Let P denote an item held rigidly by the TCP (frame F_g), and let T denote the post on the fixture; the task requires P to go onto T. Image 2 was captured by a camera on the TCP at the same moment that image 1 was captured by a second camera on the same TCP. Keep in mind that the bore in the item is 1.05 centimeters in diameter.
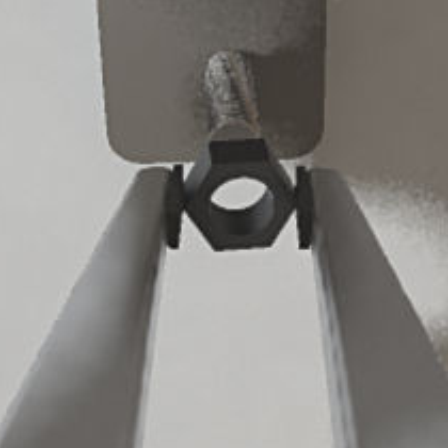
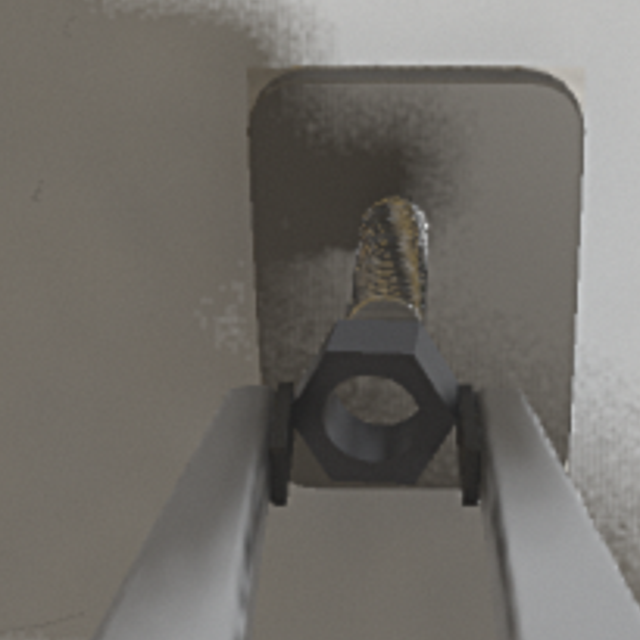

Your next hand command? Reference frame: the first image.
Tilt the item's back end 4.2 deg left, pivoting on its leading end. Then guide it straight on.
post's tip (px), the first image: (233, 145)
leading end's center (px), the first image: (236, 182)
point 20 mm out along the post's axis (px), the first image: (237, 199)
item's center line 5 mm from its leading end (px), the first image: (239, 196)
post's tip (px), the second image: (384, 332)
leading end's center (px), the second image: (380, 383)
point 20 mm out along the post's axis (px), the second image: (377, 409)
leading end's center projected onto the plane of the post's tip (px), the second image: (385, 332)
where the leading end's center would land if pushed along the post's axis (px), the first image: (233, 145)

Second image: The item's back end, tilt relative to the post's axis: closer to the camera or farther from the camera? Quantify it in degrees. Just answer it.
farther, 0.1 deg

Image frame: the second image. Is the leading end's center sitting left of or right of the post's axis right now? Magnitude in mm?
0.0 mm
